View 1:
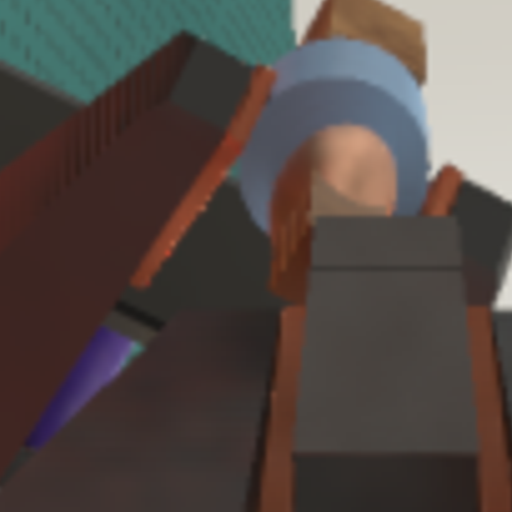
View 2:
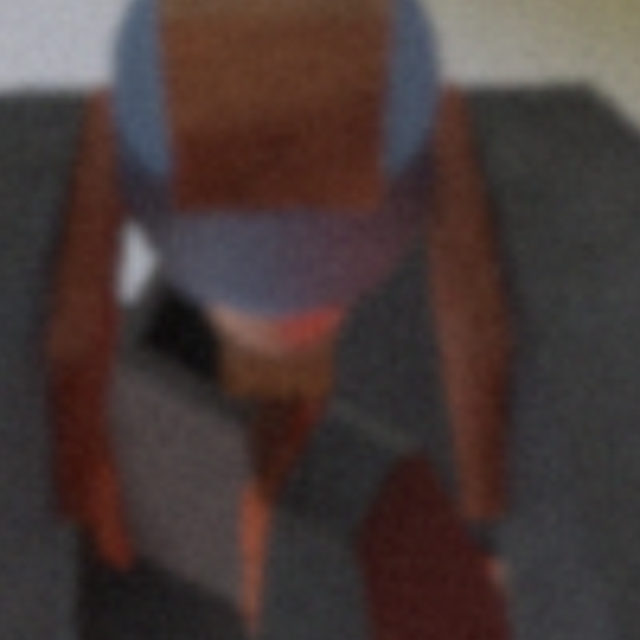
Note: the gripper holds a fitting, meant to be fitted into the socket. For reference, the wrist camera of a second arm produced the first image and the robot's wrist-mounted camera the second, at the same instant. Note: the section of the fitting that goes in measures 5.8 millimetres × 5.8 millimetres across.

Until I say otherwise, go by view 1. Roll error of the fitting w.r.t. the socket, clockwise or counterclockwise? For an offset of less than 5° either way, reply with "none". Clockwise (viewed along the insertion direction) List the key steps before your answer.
Across its tip, its midline runs from (288, 257) to (364, 296)
Matched to the socket, that would run from (283, 276) to (370, 276)
So it's rolled about 29° counterclockwise
Answer: Counterclockwise

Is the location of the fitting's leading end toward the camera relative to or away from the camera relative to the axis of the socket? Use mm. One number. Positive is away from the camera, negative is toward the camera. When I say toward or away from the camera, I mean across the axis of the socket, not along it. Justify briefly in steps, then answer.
Tip at (326, 276), socket at (385, 283)
Gap along the axis ≈ 0.2 mm
Pushed straight in, it lands at (326, 277)
Its miss has a component of 3.7 px toward the camera
Scale that way ≈ 13.95 px/mm
Offset = 3.7 / 13.95 = 0.3 mm
Answer: -0.3

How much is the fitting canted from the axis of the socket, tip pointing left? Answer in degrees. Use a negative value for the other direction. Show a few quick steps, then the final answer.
Tip at (326, 276)
50 mm back along its center line: (341, 78)
If it were straight, that would be at (341, 78)
The difference has a component of 0.0 px right
At about 11.19 px/mm, that's 0.0 / 11.19 = 0.0 mm
Its rear end leans asin(0.0 / 50) = 0° that way
Answer: 0
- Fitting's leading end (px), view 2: (279, 346)
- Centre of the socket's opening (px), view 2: (213, 321)
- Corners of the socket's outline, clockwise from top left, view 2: (190, 247), (293, 299), (236, 398), (132, 344)
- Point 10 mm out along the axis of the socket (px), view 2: (208, 252)
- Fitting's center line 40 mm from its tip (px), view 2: (274, 15)
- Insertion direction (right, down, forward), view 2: [0.01, 0.51, 0.86]
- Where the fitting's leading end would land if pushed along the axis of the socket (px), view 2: (279, 347)

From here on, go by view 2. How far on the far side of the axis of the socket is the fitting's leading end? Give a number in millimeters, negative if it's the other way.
-1.7

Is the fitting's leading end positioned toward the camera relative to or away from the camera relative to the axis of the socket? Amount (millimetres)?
Toward, 1.7 mm
